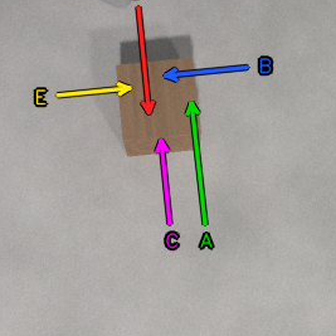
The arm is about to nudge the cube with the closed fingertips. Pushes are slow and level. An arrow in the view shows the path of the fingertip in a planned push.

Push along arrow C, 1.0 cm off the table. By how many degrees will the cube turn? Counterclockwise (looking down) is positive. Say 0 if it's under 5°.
0
